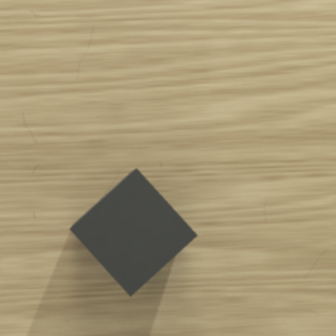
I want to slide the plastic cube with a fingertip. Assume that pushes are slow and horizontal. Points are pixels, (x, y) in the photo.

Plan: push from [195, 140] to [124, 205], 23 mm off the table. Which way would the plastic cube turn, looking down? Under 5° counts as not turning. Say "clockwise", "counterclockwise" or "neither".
counterclockwise
